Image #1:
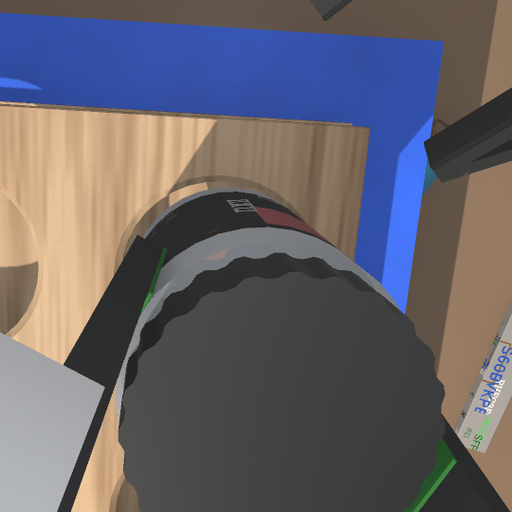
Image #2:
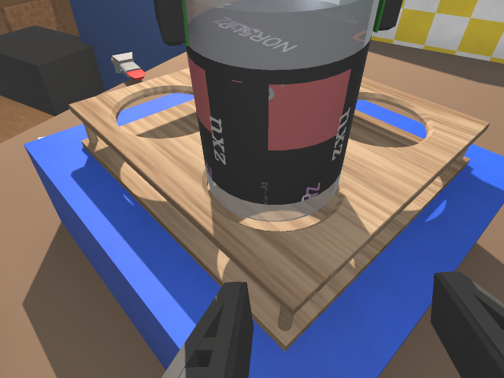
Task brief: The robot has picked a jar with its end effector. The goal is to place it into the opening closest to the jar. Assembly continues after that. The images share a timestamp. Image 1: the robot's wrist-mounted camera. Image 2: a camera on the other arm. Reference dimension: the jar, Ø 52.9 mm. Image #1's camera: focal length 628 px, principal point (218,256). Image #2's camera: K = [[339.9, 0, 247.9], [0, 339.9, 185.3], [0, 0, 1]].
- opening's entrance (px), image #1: (217,279)
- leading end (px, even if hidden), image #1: (225,279)
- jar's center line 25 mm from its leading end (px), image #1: (236,307)
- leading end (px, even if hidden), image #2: (272,174)
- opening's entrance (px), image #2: (273,178)
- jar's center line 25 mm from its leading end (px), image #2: (273,123)
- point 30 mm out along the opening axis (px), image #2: (279,115)
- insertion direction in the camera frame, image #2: [-0.02, 0.76, 0.65]
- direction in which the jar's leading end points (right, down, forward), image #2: [0.03, 0.70, 0.71]
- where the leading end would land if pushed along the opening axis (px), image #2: (271,181)
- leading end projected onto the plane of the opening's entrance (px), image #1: (225,275)
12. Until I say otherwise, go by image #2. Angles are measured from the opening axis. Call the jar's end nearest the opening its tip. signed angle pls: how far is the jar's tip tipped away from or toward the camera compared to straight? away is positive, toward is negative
+5°
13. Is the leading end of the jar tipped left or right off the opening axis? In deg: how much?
3° right
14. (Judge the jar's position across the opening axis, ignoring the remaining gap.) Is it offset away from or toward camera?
Toward
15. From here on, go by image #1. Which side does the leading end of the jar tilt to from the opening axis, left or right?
left
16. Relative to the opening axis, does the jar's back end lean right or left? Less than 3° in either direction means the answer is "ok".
right
